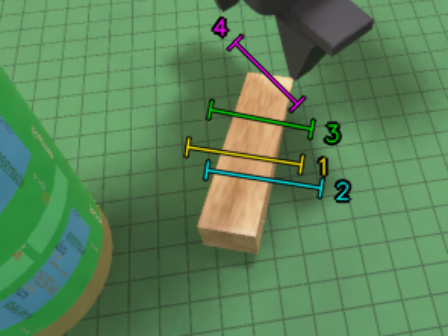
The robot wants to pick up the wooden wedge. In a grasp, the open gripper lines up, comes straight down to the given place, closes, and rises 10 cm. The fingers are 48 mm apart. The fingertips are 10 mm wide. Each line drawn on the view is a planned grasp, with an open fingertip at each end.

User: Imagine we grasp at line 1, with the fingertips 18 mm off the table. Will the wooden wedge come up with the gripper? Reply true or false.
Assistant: false
